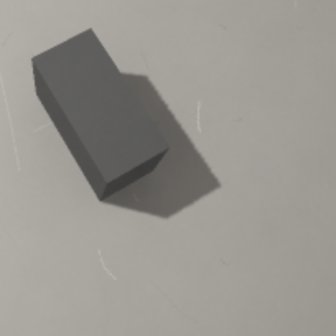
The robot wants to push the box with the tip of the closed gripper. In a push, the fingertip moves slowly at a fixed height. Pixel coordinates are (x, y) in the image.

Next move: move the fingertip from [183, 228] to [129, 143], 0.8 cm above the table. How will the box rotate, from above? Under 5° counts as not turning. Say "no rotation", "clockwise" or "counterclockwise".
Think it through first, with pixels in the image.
In the image, it goes mostly up.
The center of mass is at [95, 117]. Projected to the push's height, it's at [93, 127].
The push's line passes right of the center of mass.
Pushing up, right of the center of mass, turns it counterclockwise.
Answer: counterclockwise
